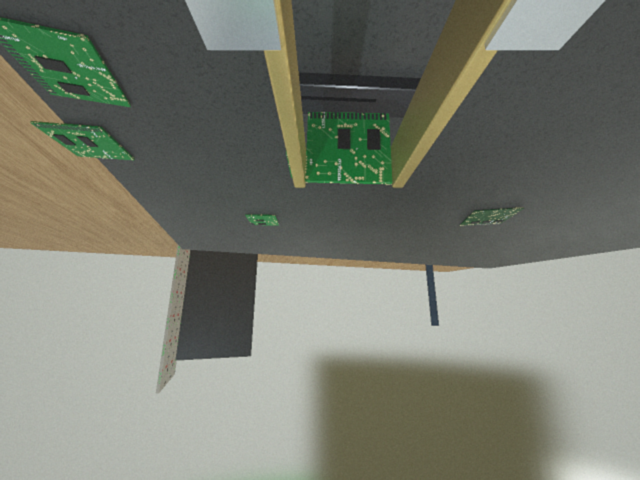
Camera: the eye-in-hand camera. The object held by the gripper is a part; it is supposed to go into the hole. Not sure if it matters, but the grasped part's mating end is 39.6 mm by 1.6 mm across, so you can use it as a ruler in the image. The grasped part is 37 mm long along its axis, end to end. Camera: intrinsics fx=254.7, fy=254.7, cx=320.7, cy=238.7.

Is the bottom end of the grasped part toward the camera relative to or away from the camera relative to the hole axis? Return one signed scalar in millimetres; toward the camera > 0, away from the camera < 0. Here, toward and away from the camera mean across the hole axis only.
2.5

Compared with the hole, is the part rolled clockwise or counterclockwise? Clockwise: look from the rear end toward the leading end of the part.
counterclockwise

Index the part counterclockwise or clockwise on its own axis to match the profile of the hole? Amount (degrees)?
3° clockwise

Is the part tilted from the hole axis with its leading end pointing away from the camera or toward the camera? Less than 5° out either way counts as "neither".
neither

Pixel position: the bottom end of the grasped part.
(348, 113)

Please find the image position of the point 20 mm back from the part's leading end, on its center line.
(348, 149)

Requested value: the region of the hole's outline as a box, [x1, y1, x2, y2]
[298, 95, 376, 102]

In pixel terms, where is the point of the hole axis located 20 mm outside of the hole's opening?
(337, 132)

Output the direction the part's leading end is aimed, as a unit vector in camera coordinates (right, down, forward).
[0.02, -0.97, 0.25]

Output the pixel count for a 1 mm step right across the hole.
2.0

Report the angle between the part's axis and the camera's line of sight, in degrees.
49

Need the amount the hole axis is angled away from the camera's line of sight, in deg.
47

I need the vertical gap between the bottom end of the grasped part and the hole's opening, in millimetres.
11.3

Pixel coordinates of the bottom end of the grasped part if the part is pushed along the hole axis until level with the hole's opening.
(347, 94)

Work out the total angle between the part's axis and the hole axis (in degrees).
1
